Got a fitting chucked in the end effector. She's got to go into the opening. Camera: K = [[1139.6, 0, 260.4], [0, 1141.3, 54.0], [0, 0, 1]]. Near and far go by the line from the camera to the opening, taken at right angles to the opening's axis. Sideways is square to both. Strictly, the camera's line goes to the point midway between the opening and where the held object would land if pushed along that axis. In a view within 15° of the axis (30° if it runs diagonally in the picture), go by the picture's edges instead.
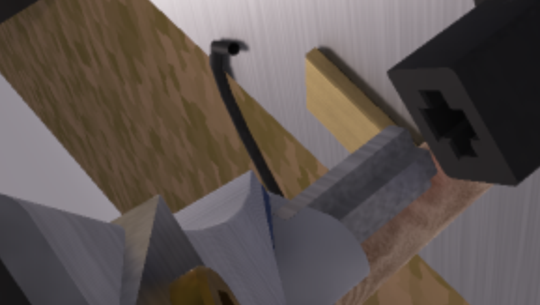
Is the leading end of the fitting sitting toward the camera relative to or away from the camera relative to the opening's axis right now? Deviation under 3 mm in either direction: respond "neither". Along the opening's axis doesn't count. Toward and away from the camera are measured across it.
neither

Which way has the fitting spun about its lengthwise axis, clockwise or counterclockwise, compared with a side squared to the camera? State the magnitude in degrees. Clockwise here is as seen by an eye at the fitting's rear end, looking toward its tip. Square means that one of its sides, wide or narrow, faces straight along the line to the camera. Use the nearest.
clockwise, 31 degrees

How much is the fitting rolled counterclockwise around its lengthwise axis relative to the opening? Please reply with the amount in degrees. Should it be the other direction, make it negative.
-11

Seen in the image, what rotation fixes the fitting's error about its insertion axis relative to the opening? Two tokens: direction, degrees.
anticlockwise 11

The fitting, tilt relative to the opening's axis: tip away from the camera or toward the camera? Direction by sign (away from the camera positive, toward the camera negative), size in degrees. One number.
4

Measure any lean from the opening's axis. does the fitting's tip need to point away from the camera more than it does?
no

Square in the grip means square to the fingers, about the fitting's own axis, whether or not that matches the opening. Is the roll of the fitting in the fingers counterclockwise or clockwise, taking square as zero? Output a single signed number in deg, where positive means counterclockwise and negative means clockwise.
-11
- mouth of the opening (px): (449, 126)
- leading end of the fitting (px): (412, 154)
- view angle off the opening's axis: 65 degrees
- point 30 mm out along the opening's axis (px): (268, 264)
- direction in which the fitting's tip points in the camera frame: [0.76, -0.52, 0.40]
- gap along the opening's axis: 6 mm
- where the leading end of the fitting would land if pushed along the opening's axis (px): (448, 126)
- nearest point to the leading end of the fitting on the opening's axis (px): (412, 154)
